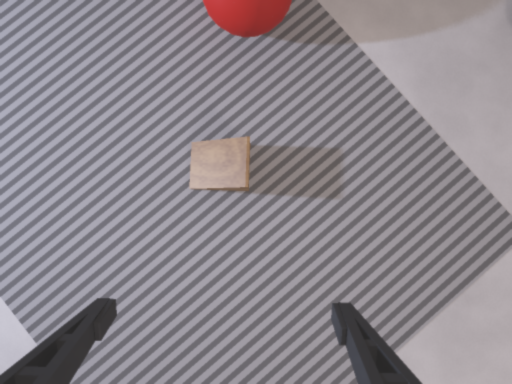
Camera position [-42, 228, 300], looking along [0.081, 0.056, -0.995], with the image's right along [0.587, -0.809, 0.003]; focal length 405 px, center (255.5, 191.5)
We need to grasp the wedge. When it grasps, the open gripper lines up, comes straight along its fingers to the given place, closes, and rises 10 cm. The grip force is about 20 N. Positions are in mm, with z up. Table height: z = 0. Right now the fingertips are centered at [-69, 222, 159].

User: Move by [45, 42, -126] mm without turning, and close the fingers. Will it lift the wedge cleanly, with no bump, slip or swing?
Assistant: No.

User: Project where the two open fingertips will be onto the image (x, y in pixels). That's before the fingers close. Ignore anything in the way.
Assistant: [172, 178] and [282, 180]

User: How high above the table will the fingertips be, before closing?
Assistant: 33 mm
